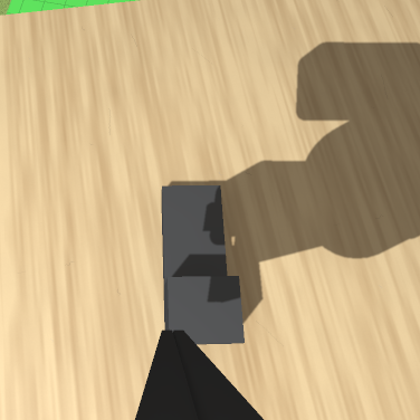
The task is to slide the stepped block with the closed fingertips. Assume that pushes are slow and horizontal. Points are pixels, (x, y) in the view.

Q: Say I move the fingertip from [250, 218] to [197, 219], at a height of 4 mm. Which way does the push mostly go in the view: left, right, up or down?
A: left

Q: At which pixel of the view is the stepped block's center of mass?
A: [196, 281]

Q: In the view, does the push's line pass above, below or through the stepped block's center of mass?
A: Above it

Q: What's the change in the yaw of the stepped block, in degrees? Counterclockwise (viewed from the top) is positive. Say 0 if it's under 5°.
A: 20
